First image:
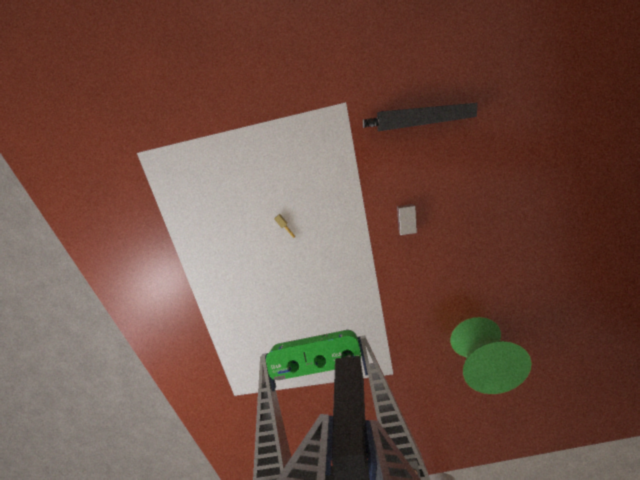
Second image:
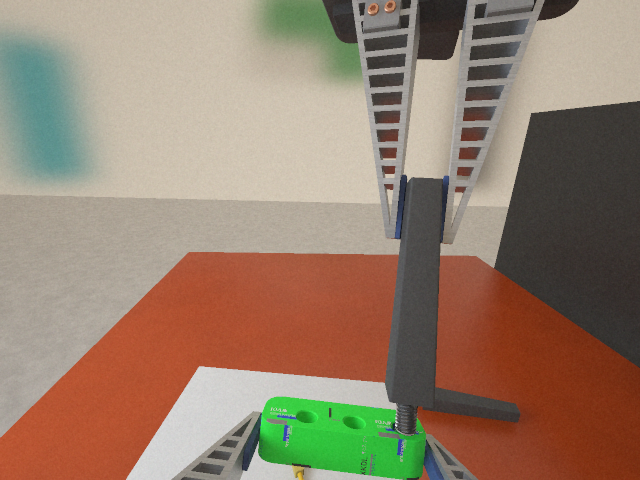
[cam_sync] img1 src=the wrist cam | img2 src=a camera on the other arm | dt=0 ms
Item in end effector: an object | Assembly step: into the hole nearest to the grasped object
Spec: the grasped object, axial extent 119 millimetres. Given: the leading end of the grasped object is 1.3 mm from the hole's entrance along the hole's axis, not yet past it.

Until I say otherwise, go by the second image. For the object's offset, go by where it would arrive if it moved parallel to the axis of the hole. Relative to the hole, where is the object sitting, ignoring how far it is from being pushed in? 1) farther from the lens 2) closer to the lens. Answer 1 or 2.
2
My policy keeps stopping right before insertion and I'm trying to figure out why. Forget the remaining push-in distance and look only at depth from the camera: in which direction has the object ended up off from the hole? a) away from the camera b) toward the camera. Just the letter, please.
b
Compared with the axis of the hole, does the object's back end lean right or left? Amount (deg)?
1.1° left
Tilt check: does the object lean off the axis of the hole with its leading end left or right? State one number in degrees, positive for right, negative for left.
1.1
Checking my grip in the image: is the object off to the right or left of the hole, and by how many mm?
Right, 2 mm
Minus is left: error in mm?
2 mm
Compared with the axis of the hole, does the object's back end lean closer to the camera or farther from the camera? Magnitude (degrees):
0.6° closer
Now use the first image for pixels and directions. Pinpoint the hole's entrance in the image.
(347, 356)
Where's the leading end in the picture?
(349, 361)
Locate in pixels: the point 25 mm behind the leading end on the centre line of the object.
(349, 374)
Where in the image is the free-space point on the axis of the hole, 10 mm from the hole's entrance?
(347, 360)
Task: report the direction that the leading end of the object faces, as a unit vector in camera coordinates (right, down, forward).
[0.10, 0.00, 1.00]
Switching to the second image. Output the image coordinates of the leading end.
(405, 430)
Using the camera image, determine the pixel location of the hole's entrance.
(402, 427)
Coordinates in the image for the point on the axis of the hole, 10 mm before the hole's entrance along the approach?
(404, 407)
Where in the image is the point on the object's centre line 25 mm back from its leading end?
(409, 377)
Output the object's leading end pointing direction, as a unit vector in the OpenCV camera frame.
[-0.08, 1.00, -0.02]
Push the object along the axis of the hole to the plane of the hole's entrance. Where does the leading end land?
(405, 432)
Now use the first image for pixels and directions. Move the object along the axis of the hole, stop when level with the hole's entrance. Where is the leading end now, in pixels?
(349, 360)
